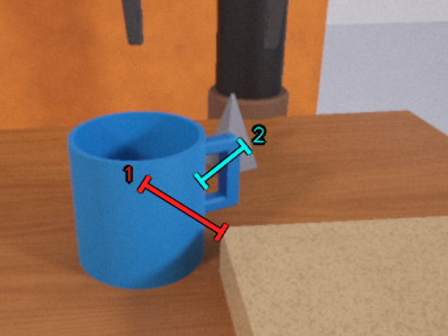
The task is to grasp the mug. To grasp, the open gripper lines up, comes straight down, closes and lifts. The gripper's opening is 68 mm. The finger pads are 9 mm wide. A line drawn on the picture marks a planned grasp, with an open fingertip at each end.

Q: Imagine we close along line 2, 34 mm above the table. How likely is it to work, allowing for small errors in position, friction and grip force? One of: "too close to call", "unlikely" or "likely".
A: unlikely
